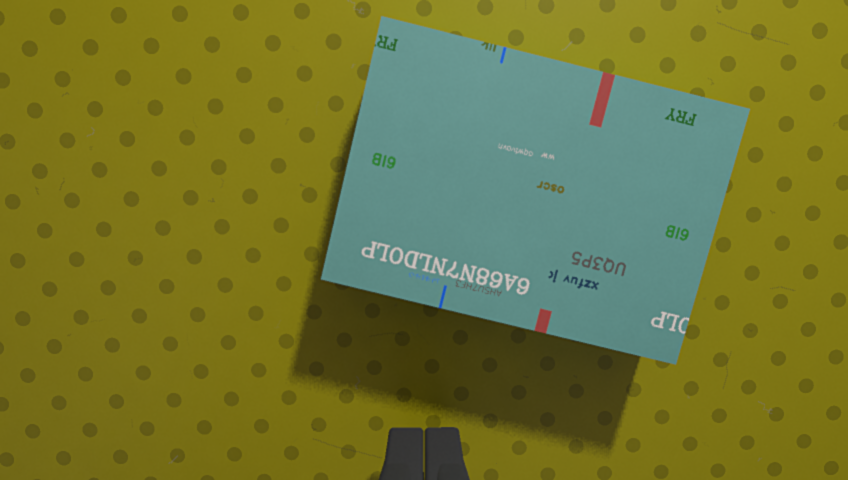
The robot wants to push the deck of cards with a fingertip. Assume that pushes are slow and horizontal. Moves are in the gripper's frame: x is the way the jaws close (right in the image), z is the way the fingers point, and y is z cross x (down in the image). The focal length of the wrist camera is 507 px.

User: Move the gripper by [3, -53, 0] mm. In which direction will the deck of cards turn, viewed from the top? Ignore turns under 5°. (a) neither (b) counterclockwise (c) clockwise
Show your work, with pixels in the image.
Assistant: The push goes from [424, 449] to [435, 240].
In the image, it goes mostly up.
The center of mass is at [525, 195].
The push's line passes left of the center of mass.
Pushing up, left of the center of mass, turns it clockwise.
Answer: c

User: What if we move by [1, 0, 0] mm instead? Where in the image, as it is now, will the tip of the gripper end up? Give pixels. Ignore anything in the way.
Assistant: [429, 449]

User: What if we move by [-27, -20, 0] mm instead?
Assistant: [317, 374]
